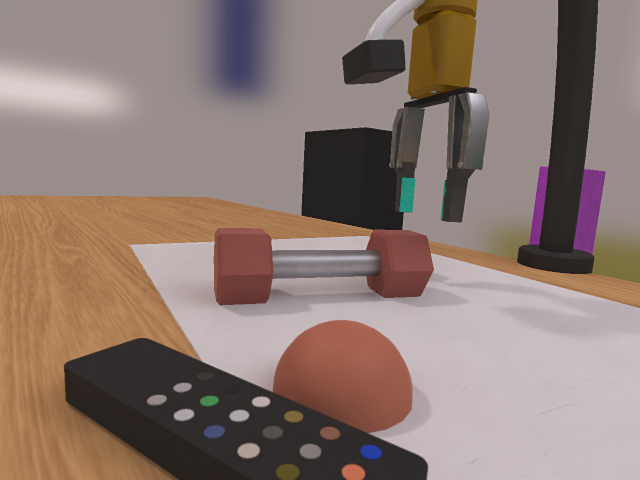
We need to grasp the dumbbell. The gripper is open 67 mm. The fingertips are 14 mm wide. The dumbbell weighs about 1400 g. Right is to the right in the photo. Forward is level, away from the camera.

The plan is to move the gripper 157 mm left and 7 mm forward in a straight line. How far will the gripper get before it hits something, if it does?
All the way
